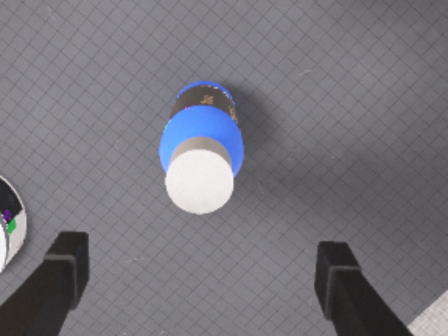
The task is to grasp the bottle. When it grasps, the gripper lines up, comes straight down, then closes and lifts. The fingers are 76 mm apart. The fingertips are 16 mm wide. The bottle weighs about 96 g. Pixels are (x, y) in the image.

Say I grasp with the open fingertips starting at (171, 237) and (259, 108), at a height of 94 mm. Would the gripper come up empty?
No.
